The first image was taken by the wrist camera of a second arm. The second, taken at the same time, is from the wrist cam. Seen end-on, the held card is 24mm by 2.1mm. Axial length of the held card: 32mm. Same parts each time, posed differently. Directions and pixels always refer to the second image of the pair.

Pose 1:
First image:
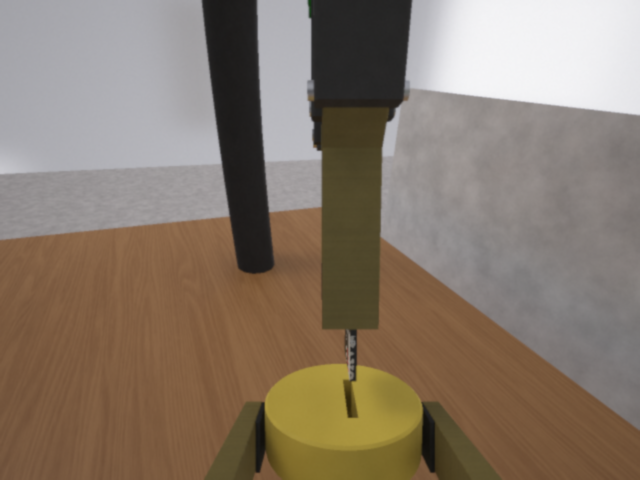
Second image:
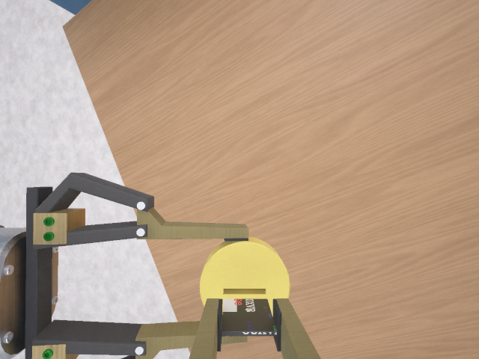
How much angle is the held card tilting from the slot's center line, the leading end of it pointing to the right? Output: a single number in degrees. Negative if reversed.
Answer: 0

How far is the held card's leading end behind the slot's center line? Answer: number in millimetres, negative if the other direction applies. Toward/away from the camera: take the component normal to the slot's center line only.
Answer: 0

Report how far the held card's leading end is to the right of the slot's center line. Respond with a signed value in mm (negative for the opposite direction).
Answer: 0

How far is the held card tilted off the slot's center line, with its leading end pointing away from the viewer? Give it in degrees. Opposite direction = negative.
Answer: 0

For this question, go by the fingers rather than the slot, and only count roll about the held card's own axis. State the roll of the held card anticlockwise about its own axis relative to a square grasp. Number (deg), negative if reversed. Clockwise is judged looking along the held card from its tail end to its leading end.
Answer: 0

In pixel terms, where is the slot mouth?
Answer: (244, 291)

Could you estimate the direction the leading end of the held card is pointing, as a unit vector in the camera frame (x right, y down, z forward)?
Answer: [-0.03, -0.01, 1.00]

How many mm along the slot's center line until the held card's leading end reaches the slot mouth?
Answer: 11 mm

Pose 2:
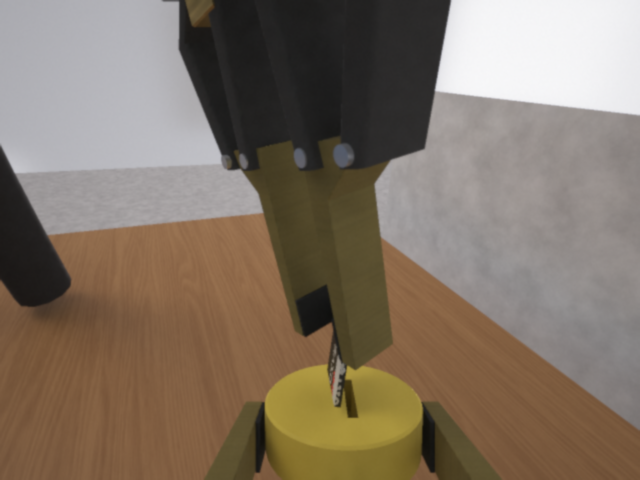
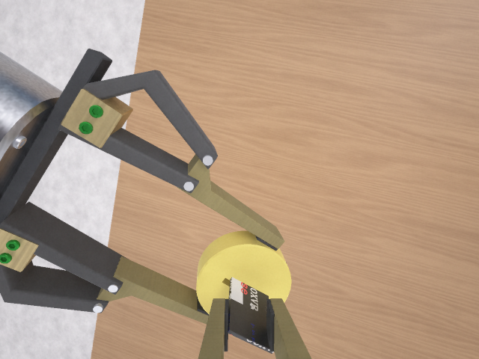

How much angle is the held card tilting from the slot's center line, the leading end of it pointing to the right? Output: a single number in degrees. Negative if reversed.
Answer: +7

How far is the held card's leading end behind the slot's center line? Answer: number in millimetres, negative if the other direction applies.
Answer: -4

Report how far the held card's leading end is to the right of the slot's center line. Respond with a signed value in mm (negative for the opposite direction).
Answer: +5

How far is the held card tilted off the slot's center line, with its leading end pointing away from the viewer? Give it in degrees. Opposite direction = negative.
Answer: -4

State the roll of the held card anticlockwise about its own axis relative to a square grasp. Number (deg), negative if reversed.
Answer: -32

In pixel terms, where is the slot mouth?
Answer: (241, 290)

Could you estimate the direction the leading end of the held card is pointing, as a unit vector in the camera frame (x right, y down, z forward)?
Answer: [0.01, -0.38, 0.92]

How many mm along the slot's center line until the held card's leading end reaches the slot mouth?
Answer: 3 mm

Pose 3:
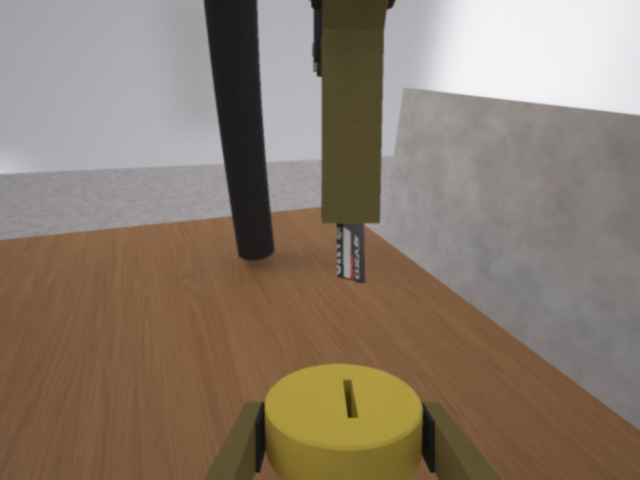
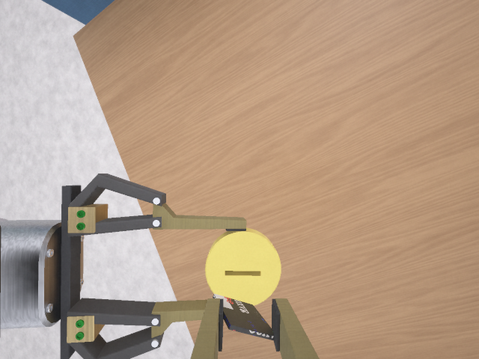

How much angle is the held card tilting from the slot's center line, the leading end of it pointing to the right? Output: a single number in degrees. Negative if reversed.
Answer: -17

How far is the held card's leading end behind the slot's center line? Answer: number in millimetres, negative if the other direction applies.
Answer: -1

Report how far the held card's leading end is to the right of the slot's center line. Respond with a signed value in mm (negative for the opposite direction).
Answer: -7

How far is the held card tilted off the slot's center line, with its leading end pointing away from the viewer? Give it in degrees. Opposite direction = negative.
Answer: -1

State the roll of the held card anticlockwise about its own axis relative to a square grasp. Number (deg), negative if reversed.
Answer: -22

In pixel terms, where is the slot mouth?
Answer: (242, 273)

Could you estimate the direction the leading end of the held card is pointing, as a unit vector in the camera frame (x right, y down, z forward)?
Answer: [-0.31, -0.01, 0.95]

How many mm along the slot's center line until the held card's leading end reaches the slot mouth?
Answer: 43 mm

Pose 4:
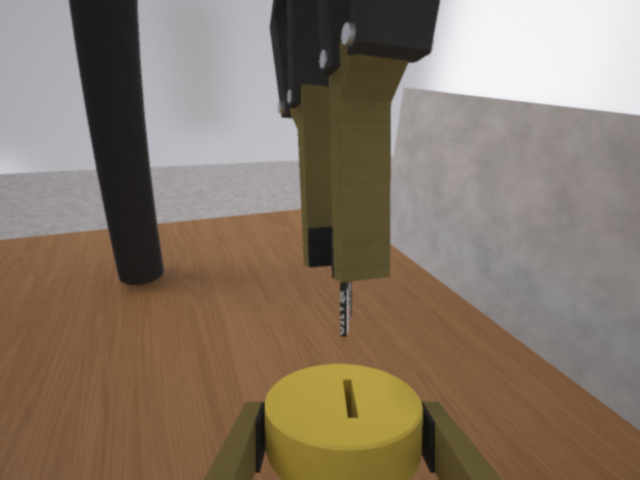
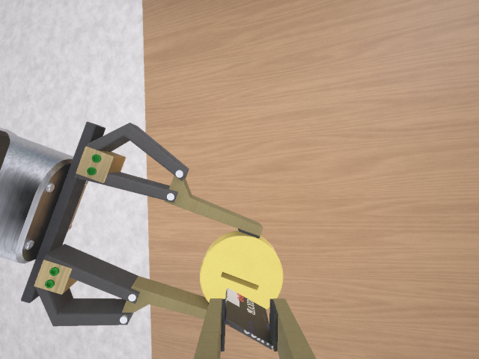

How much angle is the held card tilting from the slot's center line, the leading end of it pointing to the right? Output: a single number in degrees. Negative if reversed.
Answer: 0

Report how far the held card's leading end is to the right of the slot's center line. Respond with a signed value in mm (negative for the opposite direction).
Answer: +3

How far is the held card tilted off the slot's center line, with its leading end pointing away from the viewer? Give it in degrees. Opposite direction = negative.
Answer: +1

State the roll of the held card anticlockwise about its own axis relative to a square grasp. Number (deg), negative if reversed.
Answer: -29

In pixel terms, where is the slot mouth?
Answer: (239, 281)

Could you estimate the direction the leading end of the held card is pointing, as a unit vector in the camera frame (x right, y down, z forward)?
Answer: [-0.02, -0.02, 1.00]

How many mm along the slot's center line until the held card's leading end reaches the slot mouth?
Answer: 25 mm

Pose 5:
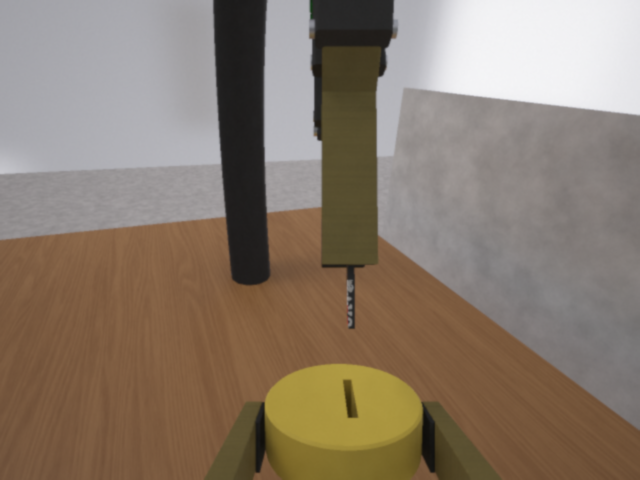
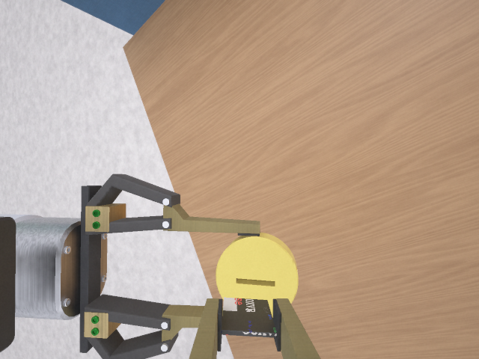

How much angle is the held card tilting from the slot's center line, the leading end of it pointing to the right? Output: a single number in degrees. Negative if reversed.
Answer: -11

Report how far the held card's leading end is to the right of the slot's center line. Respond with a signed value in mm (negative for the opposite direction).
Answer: -2

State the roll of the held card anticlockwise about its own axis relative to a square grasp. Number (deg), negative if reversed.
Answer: -3

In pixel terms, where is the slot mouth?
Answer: (255, 282)

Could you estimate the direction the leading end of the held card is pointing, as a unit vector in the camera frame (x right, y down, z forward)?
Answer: [-0.03, -0.01, 1.00]

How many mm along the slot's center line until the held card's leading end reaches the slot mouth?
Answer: 27 mm
